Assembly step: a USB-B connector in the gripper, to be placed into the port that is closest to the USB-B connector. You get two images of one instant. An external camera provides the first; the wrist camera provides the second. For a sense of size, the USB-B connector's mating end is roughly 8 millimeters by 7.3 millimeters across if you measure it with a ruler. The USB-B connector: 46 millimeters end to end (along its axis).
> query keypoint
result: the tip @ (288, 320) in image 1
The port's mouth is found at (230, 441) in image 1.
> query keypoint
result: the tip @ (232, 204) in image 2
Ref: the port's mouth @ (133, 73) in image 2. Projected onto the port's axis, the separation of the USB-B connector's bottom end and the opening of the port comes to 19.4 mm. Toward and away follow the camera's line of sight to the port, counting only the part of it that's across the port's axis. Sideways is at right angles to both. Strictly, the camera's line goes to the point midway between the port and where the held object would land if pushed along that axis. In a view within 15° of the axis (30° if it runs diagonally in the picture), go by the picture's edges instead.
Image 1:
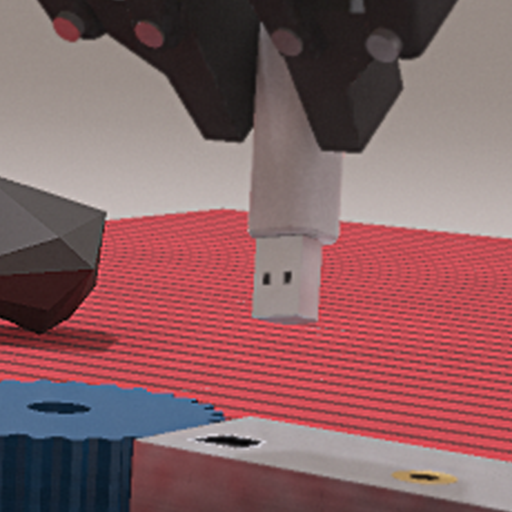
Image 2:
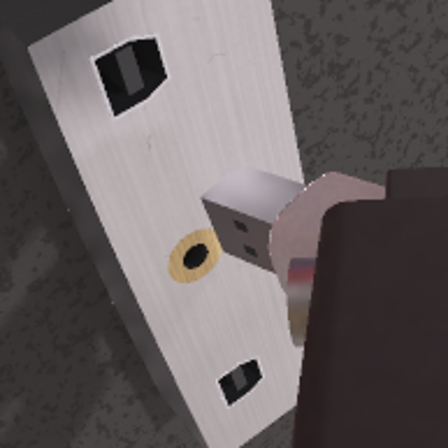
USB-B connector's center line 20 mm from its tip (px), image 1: (296, 184)
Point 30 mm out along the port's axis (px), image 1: (243, 241)
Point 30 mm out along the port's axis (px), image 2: (275, 194)
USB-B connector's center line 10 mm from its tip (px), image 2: (297, 228)
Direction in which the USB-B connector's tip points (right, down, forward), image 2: [-0.79, -0.34, 0.50]
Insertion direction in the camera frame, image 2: [-0.66, -0.59, 0.47]
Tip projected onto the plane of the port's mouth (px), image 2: (150, 129)
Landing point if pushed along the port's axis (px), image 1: (279, 450)

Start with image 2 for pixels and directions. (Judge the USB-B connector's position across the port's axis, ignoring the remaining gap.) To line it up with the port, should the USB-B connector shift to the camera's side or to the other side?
the camera's side

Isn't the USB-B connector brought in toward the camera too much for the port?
No

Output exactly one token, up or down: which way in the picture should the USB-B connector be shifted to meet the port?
up

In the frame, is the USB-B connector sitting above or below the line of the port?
Below
